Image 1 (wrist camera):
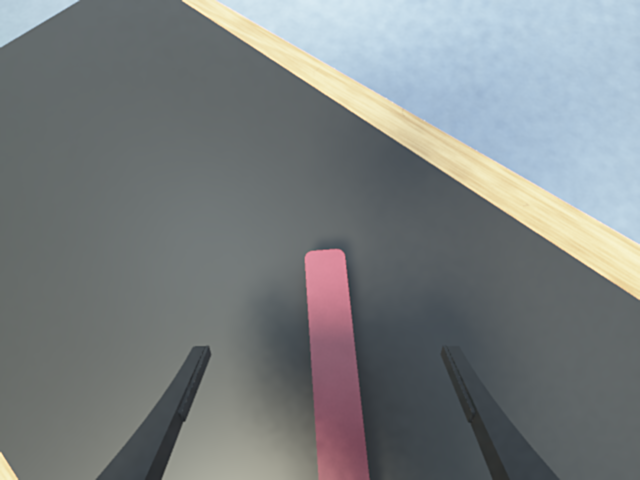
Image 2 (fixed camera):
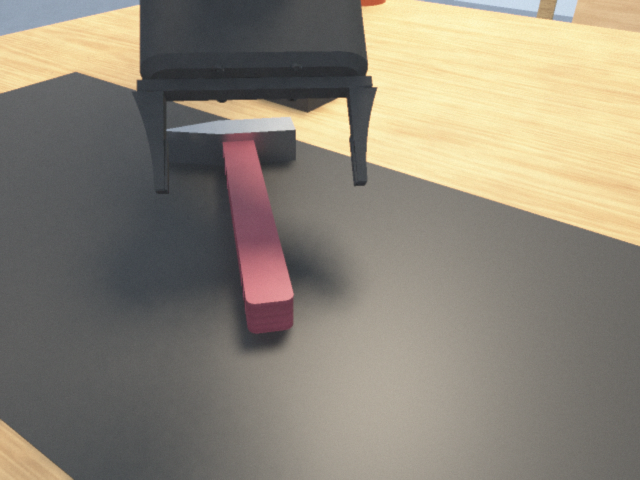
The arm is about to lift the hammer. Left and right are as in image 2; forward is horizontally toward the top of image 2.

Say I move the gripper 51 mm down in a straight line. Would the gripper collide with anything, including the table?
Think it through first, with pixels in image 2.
Path of the gripper's tip: (263, 188) to (266, 280)
Height above the table: 42 mm to -9 mm
After 40 mm, a finger hits the table at (349, 259).
Answer: Yes
